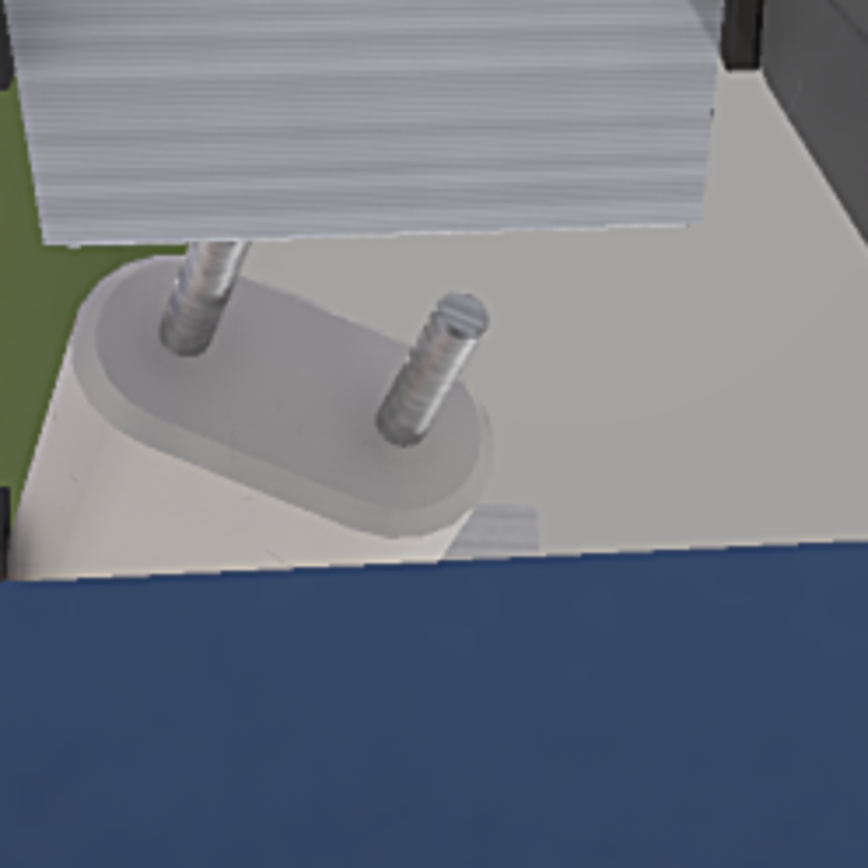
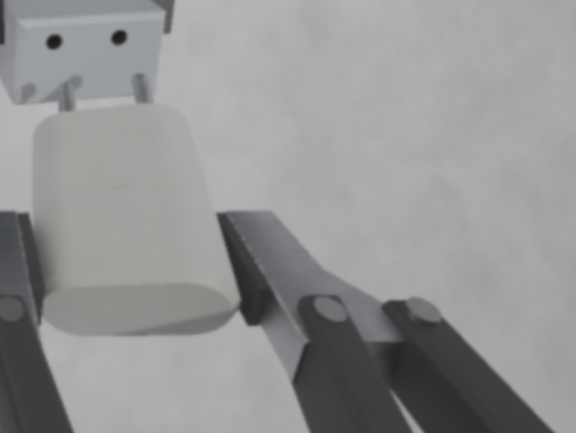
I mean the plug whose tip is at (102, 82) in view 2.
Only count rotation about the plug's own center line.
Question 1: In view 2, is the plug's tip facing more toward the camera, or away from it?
away

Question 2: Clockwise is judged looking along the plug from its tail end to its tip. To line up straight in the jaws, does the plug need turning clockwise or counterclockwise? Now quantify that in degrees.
clockwise, 17 degrees
